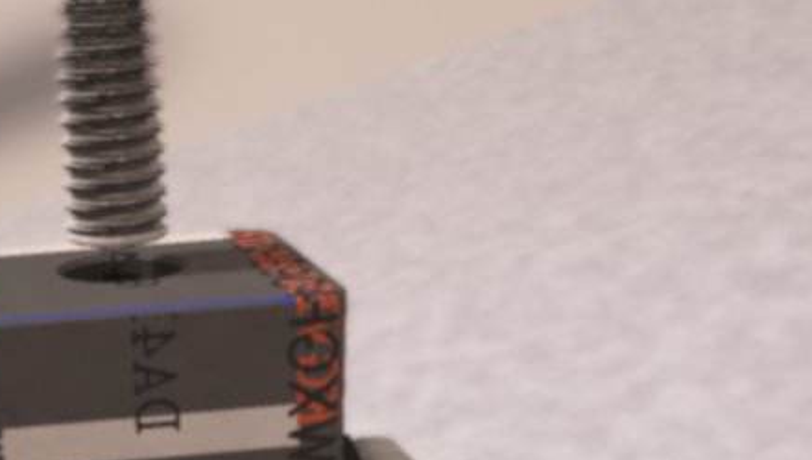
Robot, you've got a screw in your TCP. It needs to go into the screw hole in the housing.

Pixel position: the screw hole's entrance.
(121, 266)
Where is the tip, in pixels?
(117, 237)
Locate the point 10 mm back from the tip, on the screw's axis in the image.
(111, 127)
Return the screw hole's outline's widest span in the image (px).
120
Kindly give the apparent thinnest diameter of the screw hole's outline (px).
27
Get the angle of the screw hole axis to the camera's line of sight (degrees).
77
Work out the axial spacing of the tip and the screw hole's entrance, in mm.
3
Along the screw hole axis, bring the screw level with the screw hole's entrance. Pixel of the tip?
(119, 268)
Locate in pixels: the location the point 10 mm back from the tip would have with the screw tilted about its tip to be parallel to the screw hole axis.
(112, 127)
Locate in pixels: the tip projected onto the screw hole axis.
(120, 236)
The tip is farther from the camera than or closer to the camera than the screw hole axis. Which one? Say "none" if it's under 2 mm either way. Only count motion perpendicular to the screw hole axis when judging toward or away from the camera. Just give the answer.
none
